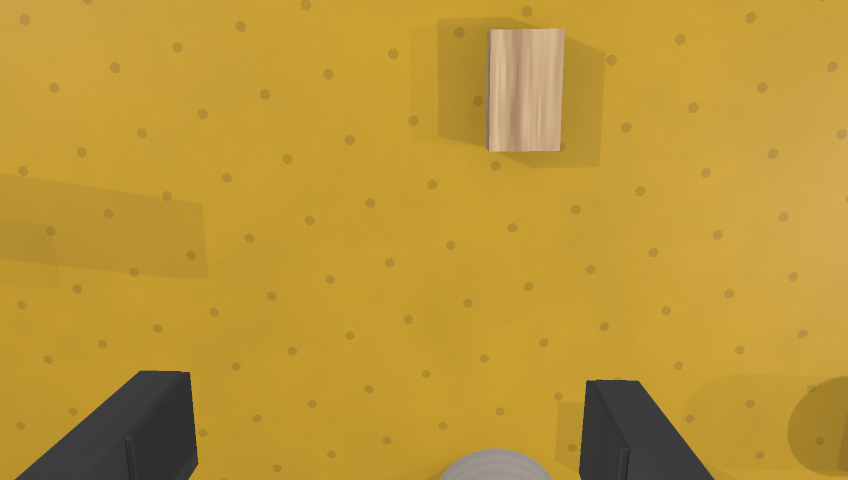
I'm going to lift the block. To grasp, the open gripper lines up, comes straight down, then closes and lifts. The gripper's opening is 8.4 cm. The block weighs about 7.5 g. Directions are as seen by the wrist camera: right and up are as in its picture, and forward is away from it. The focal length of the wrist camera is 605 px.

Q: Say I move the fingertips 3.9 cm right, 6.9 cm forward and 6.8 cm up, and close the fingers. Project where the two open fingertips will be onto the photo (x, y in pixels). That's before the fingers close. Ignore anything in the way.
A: (392, 153) and (646, 156)

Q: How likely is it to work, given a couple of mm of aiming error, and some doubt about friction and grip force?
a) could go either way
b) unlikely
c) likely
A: a
